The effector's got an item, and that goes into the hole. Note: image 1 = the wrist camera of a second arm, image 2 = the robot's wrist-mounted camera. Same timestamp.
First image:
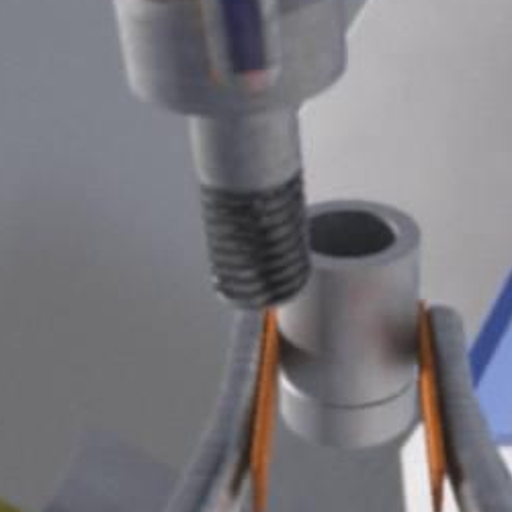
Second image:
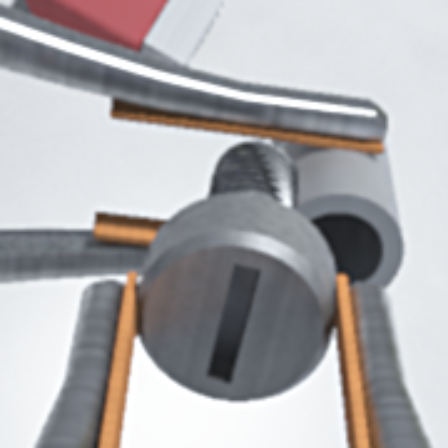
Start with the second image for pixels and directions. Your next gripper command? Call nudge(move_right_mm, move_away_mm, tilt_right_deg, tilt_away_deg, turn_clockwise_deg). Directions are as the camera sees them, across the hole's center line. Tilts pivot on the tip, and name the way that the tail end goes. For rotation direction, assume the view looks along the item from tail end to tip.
nudge(8.9, 10.9, 4, 4, 0)
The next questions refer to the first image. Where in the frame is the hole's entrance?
(347, 233)
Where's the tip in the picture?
(263, 283)
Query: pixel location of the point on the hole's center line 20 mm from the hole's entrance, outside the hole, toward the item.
(347, 54)
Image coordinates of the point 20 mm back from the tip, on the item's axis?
(242, 100)
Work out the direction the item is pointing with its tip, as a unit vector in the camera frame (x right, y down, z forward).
[0.05, 0.79, 0.62]
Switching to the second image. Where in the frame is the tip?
(255, 177)
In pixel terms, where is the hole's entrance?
(337, 252)
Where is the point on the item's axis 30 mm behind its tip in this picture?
(234, 313)
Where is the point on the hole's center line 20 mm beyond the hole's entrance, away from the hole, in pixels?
(347, 352)
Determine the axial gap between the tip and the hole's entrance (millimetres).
1 mm
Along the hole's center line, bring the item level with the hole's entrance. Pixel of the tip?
(255, 175)
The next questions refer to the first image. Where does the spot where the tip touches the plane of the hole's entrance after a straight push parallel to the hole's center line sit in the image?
(263, 288)
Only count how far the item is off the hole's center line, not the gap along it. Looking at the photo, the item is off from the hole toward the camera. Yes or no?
Yes
